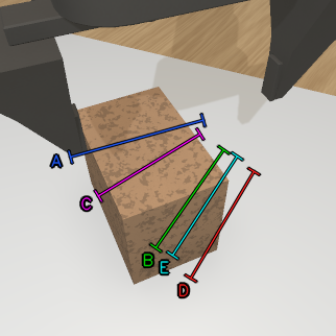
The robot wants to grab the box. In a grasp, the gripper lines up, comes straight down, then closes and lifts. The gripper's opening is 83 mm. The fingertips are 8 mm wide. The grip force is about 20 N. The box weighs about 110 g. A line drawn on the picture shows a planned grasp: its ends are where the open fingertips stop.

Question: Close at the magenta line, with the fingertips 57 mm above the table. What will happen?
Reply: It's held firmly, and lifts cleanly.
